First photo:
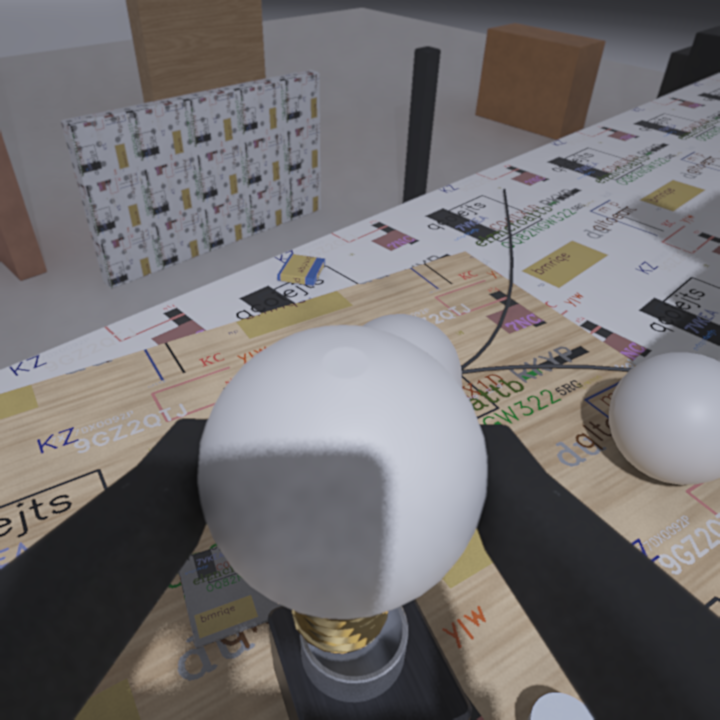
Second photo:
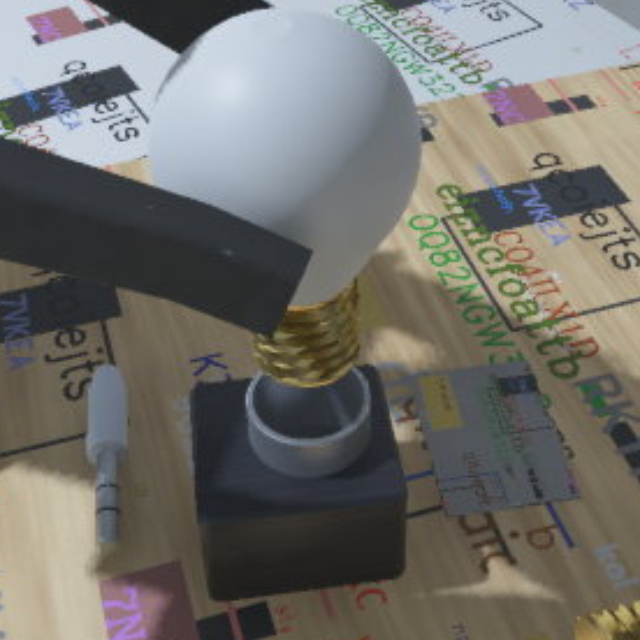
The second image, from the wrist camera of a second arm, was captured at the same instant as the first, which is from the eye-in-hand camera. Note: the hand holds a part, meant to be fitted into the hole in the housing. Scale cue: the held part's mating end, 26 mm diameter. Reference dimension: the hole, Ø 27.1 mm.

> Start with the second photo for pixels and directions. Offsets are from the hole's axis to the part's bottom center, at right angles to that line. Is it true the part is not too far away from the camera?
No
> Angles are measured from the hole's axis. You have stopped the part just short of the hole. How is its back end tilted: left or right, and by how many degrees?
Left, 3°
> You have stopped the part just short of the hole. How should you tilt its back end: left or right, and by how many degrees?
Right, 3°
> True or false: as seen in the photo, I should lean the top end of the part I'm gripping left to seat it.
False
